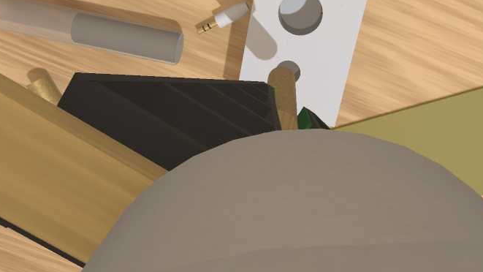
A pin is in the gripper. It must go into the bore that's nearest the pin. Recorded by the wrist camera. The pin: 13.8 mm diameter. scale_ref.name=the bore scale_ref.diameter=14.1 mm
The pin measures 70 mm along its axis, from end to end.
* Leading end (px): [281, 79]
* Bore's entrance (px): [287, 72]
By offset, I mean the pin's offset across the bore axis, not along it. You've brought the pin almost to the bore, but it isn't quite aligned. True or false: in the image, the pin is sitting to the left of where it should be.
True
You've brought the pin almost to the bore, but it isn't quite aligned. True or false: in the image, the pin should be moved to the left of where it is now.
False
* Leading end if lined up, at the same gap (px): [286, 86]
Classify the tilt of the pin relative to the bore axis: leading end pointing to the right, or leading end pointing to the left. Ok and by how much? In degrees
1.6 degrees left
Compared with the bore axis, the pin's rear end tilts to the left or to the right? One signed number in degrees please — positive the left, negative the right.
-1.6
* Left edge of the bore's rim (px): [275, 72]
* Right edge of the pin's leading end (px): [295, 79]
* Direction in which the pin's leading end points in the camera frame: [0.04, -0.28, 0.96]
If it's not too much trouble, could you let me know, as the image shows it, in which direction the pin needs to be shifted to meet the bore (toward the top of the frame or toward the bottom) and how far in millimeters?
Toward the bottom of the frame, 3.4 mm
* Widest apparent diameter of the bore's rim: 25 px
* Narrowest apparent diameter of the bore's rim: 24 px
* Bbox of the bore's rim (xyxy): [275, 60, 300, 84]
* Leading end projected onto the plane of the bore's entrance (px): [283, 66]
